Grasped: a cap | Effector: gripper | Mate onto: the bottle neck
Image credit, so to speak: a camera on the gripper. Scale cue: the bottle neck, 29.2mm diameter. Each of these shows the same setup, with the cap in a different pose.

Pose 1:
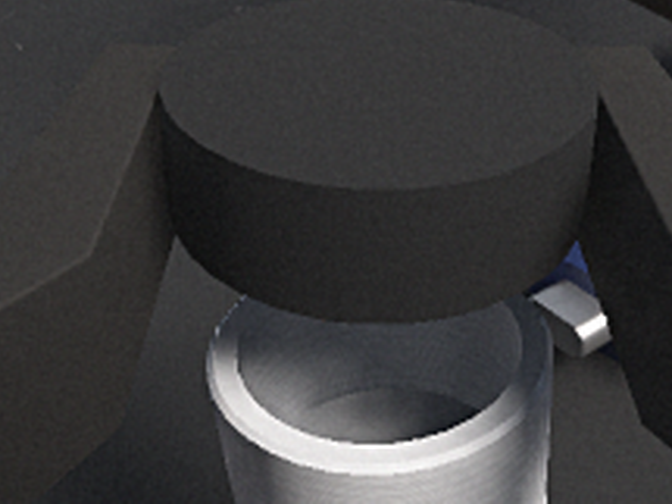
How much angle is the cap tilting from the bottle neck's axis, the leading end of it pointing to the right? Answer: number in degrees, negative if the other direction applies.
-4
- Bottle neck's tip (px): [378, 344]
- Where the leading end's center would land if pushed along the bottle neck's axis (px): [384, 308]

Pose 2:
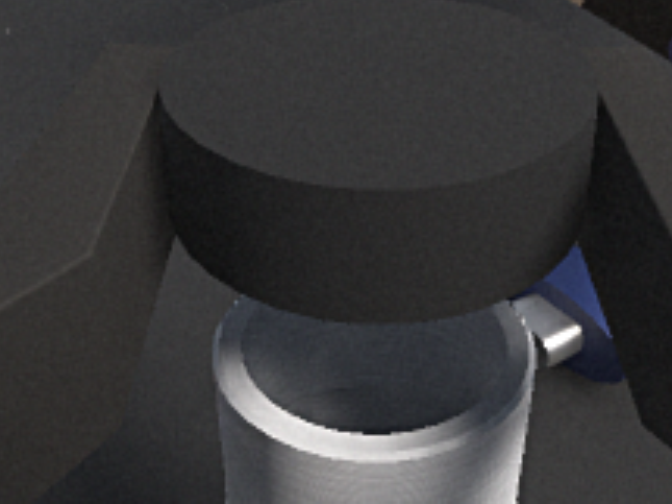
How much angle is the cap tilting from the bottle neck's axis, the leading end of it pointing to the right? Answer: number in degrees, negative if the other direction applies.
0
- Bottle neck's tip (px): [374, 342]
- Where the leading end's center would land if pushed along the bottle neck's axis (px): [374, 342]

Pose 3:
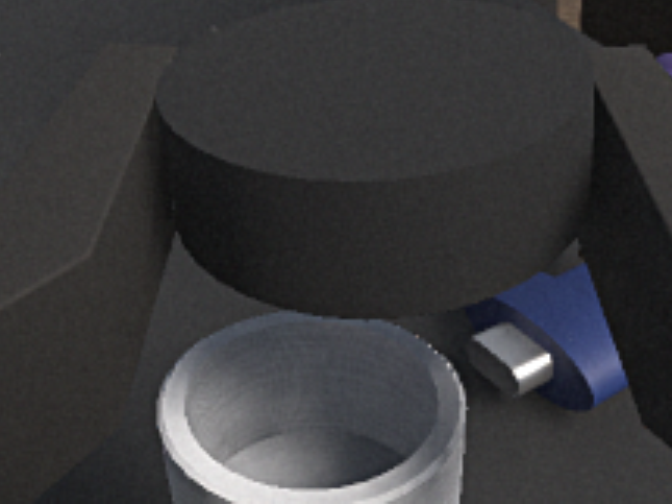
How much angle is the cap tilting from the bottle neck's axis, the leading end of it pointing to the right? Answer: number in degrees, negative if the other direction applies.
+3
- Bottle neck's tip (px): [311, 398]
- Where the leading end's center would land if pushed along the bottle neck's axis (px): [381, 399]
